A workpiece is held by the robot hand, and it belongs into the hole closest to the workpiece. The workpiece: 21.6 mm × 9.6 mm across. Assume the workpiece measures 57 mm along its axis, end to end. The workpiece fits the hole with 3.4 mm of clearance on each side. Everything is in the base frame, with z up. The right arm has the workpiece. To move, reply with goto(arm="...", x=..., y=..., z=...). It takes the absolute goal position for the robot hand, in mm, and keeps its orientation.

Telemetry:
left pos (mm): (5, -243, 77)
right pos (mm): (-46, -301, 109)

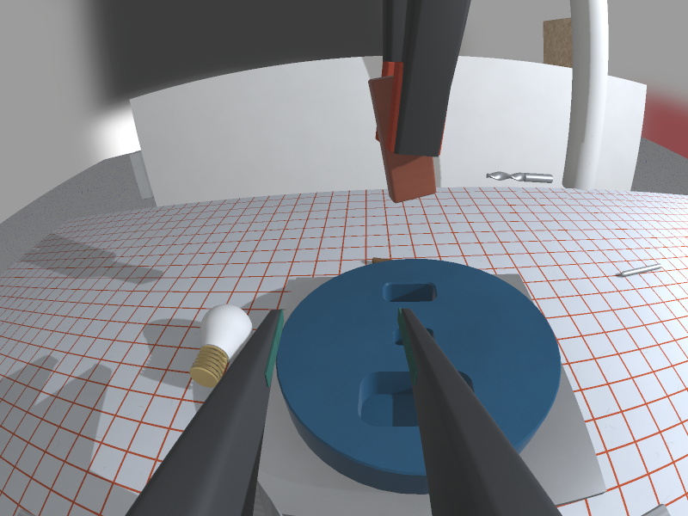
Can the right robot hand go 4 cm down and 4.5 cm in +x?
goto(arm="right", x=-1, y=-301, z=69)
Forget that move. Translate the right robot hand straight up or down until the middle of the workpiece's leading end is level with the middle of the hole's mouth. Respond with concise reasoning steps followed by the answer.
Now at (-46, -301, 109)
Move by (0, 0, -58)
x: -46 + 0 = -46
y: -301 + 0 = -301
z: 109 - 58 = 51
=> goto(arm="right", x=-46, y=-301, z=51)
